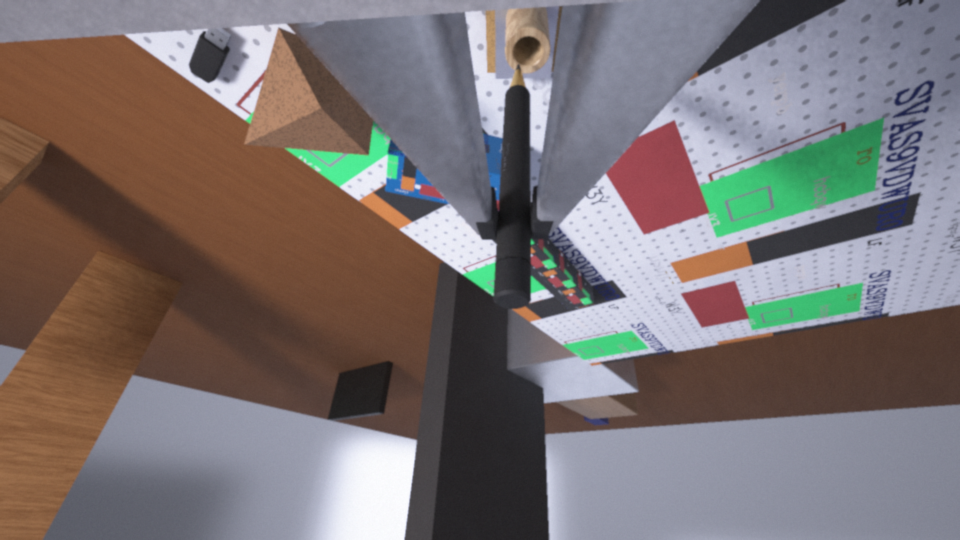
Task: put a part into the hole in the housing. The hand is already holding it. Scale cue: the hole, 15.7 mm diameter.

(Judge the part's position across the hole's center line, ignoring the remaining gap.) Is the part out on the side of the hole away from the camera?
Yes

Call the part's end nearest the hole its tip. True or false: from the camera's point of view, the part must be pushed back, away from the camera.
False

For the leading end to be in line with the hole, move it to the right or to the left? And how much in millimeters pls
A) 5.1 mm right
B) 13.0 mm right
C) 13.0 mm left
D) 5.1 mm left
A

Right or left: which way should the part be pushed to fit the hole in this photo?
It should be pushed to the right.
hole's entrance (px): (527, 52)
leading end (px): (518, 65)
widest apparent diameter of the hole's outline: 30 px
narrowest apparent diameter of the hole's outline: 28 px
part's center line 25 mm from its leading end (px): (517, 92)
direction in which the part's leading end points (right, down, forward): [0.07, -0.84, 0.54]
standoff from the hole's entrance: 6.2 mm
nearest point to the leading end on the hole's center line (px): (527, 58)
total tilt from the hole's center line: 1 degree
